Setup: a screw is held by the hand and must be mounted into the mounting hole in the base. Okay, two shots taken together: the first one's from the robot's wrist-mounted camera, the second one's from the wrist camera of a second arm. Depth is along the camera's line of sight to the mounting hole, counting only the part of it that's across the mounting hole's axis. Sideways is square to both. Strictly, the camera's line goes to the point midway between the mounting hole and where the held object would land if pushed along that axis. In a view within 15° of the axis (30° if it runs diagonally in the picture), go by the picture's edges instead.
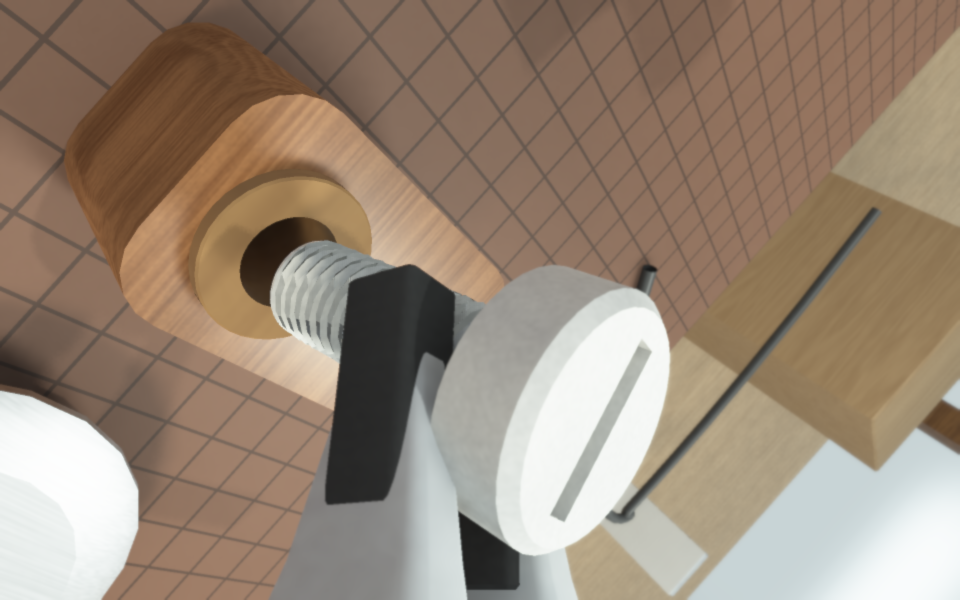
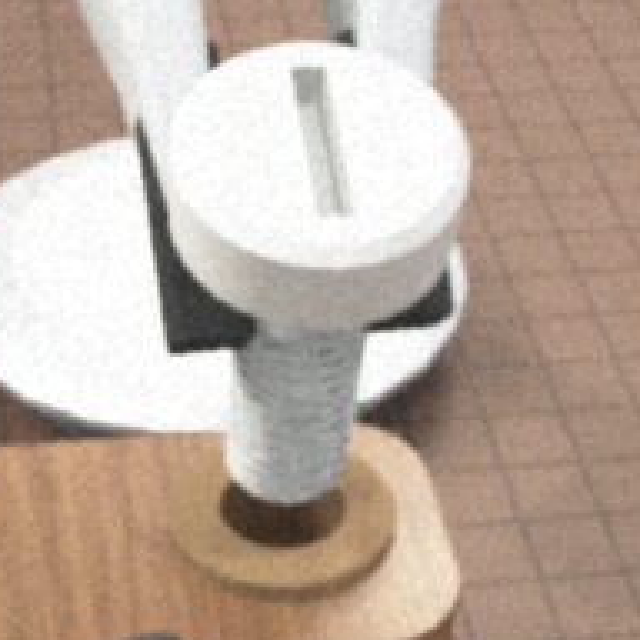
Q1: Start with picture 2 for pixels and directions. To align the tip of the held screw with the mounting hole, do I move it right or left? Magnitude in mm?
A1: 0 mm
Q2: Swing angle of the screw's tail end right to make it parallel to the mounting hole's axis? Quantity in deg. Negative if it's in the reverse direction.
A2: -3
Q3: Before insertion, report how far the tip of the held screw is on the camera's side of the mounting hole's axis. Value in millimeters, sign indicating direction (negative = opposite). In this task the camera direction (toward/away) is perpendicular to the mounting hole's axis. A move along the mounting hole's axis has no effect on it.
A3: 0
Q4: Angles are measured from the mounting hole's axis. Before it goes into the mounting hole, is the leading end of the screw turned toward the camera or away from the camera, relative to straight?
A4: away
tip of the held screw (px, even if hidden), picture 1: (313, 288)
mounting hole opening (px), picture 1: (290, 263)
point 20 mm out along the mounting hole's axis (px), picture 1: (346, 329)
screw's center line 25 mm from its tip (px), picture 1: (422, 341)
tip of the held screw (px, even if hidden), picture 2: (286, 454)
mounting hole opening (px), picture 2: (282, 505)
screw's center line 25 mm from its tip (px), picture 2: (300, 326)
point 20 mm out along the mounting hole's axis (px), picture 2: (285, 381)
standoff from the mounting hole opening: 9 mm
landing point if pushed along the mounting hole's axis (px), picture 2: (284, 506)
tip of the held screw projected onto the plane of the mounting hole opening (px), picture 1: (290, 261)
